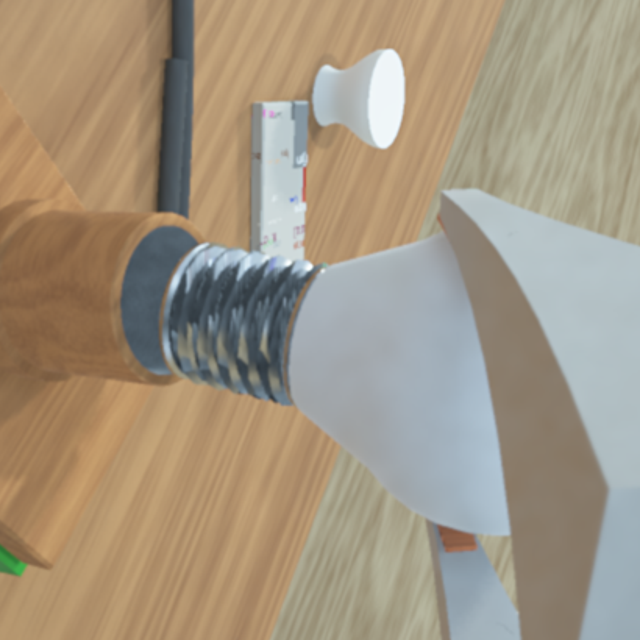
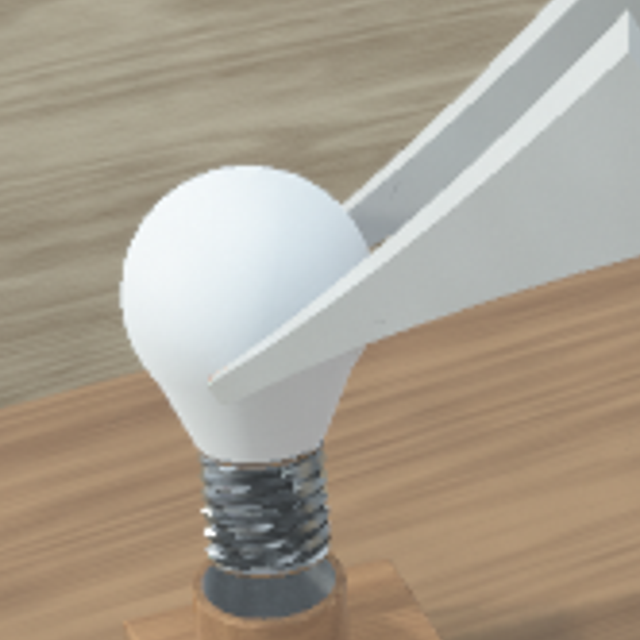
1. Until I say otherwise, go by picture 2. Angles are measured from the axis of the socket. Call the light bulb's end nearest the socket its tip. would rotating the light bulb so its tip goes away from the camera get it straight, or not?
yes
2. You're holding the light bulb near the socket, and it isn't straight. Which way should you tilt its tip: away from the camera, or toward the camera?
away
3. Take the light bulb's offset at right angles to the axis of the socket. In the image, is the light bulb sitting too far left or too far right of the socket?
Right
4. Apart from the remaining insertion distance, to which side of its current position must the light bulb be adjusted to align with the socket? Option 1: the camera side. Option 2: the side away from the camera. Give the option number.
1
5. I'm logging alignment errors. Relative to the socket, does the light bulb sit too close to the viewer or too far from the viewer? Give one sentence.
It sits too far from the viewer.
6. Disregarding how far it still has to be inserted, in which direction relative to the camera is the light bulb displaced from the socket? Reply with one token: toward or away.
away
